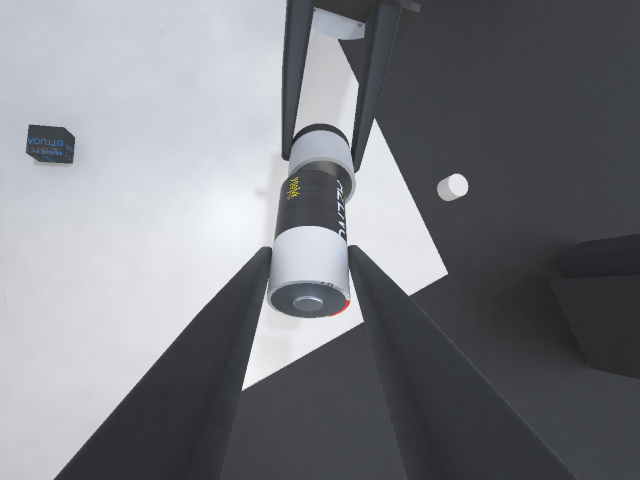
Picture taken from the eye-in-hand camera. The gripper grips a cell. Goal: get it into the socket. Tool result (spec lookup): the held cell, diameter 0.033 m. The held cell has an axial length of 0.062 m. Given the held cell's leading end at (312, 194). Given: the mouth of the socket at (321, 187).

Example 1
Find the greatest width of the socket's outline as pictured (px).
61 px
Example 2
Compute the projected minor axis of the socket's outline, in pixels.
50 px
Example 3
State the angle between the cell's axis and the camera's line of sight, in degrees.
43 degrees
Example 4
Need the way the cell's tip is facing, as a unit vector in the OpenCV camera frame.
[0.01, -0.79, 0.61]
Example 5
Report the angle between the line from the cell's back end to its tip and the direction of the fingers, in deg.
32 degrees
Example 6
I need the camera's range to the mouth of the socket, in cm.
16.7 cm
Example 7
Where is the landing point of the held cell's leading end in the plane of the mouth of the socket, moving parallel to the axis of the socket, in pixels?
(312, 183)
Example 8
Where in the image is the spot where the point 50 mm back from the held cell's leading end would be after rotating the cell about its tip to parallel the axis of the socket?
(313, 272)
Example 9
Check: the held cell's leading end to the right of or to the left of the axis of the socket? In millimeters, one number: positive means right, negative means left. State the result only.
-5
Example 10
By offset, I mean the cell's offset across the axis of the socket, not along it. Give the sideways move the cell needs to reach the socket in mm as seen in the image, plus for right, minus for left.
+5 mm
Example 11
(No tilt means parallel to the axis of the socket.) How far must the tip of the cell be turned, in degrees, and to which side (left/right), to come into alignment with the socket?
2 degrees, left
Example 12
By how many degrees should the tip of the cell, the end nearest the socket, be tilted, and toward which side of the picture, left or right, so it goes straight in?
2° to the left
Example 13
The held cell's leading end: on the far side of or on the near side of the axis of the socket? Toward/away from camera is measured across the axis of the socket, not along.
Near side
